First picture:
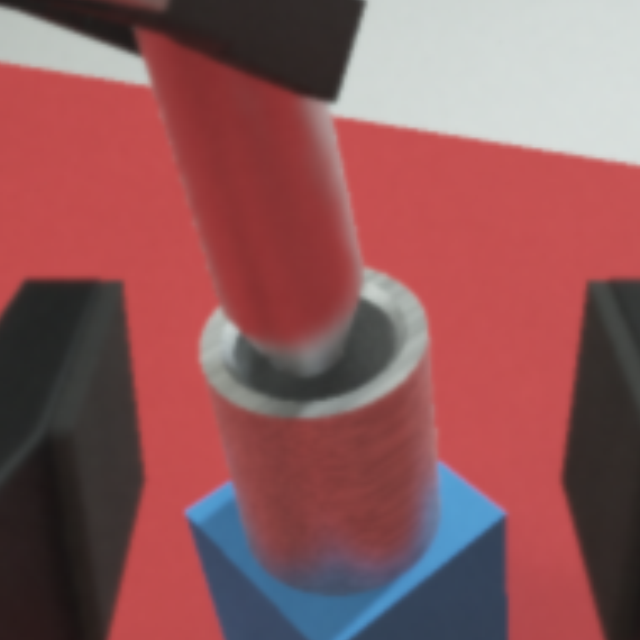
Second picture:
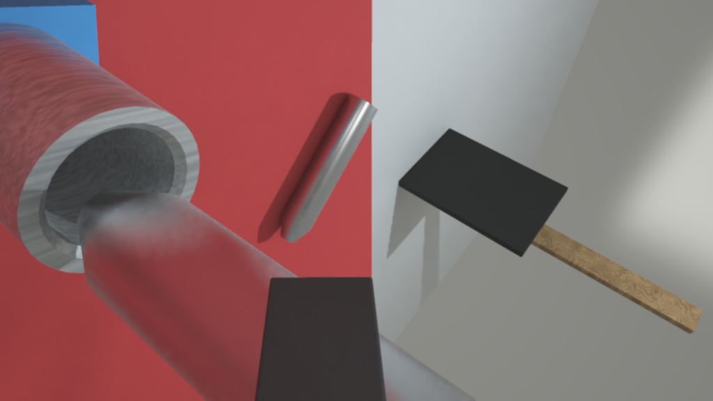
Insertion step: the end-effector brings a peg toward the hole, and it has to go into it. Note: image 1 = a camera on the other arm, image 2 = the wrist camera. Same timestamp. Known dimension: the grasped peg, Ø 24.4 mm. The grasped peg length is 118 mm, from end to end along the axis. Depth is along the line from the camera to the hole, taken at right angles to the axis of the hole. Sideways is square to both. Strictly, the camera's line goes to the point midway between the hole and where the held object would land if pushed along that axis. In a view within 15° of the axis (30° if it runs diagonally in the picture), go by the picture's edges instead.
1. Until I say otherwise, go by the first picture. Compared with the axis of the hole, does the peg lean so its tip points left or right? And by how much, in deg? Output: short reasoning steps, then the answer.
Tip at (308, 353)
30 mm back along its center line: (271, 208)
If it were straight, that would be at (284, 212)
The difference has a component of 12.7 px left
At about 6.42 px/mm, that's 12.7 / 6.42 = 2.0 mm
Its tail end leans asin(2.0 / 30) = 4° that way, so its tip points right
=> Right, 4°

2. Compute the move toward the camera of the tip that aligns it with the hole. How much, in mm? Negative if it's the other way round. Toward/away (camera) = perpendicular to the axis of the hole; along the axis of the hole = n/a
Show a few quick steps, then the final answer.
The first picture: tip at (308, 353), hole at (313, 334)
The second picture: tip at (107, 215), hole at (122, 193)
Let g be the gap along the axis, d the offset away from the first picture's camera, and s the offset to the right in the first picture
s ≈ -1.3 mm
In the first picture it looks -3.1 mm out along the axis: 0.75 g + 0.66 d = -3.1
In the second picture it looks 5.5 mm across the axis (down is positive): -0.93 d - 0.38 s = 5.5
Solving: g = 0.6 mm, d = -5.4 mm
=> -5.4

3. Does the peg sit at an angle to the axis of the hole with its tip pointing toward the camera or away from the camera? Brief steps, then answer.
If it were straight, the peg would be seen about 48° from end-on
It's seen about 51° from end-on
Its tail end leans 51 - 48 = 3° away from the camera, so its tip points toward the camera
=> Toward
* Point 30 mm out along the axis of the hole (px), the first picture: (290, 195)
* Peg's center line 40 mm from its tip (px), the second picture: (229, 315)
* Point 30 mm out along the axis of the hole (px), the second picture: (213, 268)
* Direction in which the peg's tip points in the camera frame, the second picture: [-0.78, -0.43, 0.46]
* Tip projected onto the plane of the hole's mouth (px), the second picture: (105, 214)
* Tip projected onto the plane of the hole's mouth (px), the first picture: (309, 356)

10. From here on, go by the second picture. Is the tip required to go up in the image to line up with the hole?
Yes
